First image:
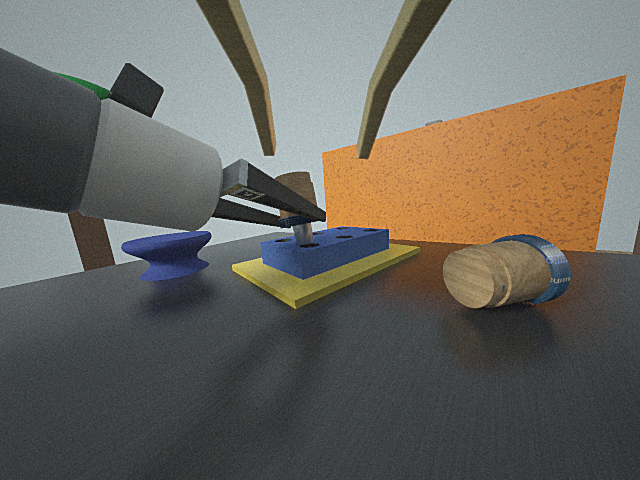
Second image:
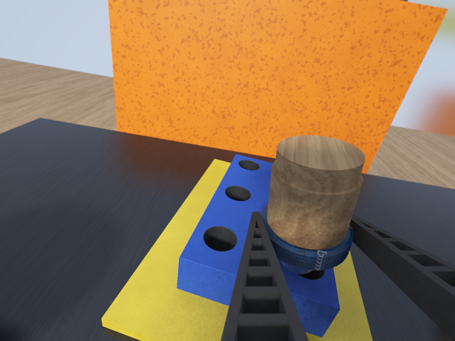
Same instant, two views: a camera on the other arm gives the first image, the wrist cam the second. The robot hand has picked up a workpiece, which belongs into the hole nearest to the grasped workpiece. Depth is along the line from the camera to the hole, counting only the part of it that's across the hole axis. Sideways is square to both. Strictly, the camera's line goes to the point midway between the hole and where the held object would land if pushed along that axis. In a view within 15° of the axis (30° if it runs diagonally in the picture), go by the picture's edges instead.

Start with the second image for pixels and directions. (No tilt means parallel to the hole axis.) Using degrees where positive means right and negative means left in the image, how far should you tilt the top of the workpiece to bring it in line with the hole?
8°
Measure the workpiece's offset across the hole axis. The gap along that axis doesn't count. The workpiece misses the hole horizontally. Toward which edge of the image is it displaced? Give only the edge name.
left
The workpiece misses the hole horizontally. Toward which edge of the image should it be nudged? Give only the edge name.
right
